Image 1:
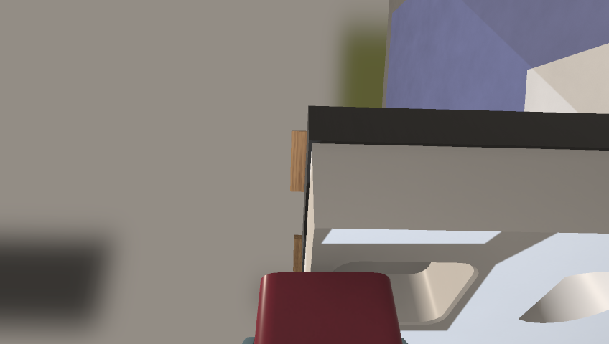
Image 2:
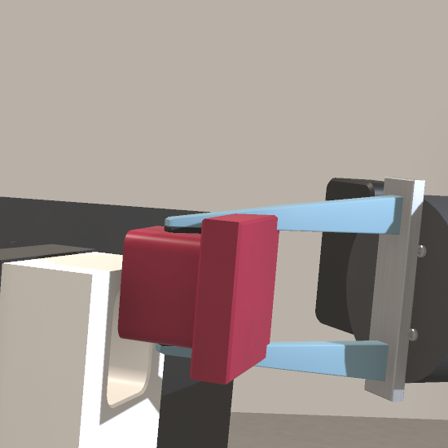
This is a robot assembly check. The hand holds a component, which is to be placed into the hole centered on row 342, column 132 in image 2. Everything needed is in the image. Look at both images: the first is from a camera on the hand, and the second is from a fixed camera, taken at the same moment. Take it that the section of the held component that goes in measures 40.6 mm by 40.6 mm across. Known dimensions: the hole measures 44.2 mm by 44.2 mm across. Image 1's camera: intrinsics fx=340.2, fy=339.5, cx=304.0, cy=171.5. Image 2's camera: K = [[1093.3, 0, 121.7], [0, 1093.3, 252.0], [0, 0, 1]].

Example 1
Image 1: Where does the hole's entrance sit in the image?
(394,297)
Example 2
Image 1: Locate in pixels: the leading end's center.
(323,302)
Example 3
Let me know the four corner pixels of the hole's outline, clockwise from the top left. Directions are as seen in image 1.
(336,262), (483,265), (438,324), (325,323)
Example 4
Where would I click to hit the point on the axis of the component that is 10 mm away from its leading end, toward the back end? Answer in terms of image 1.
(324,332)
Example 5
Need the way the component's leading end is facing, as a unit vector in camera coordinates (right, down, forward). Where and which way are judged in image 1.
[0.00, -0.69, 0.72]
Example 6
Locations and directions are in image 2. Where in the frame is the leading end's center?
(140,280)
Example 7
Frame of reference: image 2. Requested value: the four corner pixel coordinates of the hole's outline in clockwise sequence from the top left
(116,290), (157,281), (148,389), (106,408)
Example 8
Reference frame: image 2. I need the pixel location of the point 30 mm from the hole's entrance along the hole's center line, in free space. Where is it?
(206,353)
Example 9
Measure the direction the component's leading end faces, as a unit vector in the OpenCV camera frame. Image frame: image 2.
[-0.92, -0.11, 0.36]
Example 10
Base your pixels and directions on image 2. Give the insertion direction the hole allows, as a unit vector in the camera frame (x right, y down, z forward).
[-0.92, -0.11, 0.36]
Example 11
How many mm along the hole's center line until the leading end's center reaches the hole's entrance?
1.5 mm
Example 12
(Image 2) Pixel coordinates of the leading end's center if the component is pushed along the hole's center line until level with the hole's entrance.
(136,280)
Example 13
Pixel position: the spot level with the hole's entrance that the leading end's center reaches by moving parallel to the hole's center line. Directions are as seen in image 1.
(323,298)
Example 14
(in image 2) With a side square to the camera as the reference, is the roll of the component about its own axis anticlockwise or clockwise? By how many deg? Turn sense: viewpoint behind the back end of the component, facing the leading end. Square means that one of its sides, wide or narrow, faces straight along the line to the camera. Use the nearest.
Anticlockwise, 8.4°
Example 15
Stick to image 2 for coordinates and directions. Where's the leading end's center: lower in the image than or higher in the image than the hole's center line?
Higher
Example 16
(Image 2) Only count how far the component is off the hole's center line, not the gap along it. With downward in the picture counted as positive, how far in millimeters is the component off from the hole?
-24.0 mm
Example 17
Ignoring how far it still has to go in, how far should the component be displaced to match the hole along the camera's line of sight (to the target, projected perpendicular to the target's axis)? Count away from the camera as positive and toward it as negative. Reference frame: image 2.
+4.9 mm
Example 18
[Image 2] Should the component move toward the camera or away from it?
away
